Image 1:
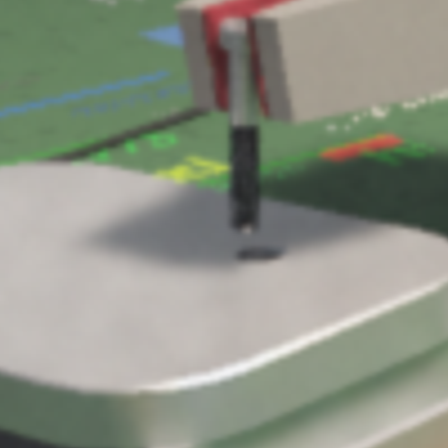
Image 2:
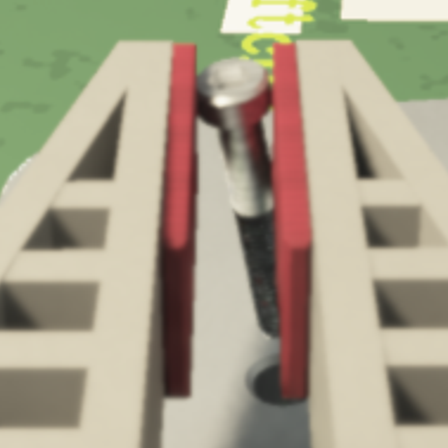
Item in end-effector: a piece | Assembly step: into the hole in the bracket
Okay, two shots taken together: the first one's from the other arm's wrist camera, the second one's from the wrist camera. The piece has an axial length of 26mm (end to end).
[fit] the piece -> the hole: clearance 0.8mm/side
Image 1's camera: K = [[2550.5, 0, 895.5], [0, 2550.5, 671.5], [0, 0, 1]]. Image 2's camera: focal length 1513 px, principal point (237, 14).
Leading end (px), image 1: (244, 227)
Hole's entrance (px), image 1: (261, 254)
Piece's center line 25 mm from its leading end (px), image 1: (245, 35)
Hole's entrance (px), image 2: (283, 379)
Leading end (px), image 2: (280, 324)
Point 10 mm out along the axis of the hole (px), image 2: (280, 287)
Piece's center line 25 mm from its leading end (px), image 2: (232, 93)
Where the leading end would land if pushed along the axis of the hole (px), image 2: (281, 361)
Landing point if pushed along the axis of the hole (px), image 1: (248, 258)
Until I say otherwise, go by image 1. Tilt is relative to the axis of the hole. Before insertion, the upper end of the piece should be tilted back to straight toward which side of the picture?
Left
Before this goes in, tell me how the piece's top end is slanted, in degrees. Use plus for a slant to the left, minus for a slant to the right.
-8°
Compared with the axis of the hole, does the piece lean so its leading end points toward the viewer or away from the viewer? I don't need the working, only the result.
Away
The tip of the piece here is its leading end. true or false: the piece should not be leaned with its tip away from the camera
true
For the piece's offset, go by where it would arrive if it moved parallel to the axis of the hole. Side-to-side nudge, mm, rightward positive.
1.7 mm
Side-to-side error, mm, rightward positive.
-1.7 mm
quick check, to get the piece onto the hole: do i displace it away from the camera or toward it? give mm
away from the camera, 1.5 mm
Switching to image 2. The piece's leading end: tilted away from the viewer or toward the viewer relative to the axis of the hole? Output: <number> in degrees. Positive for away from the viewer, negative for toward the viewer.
4
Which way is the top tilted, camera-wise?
Toward the camera.
